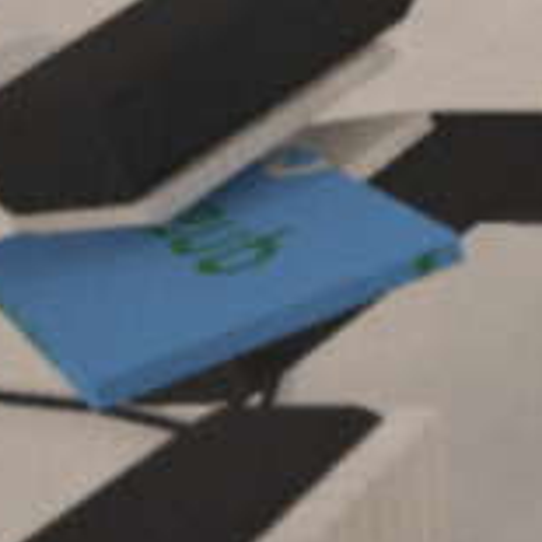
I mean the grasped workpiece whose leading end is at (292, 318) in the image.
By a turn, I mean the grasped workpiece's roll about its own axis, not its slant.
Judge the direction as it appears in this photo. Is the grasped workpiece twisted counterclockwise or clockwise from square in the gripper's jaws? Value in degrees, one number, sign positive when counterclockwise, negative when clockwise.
-11
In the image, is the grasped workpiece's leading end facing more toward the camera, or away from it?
toward
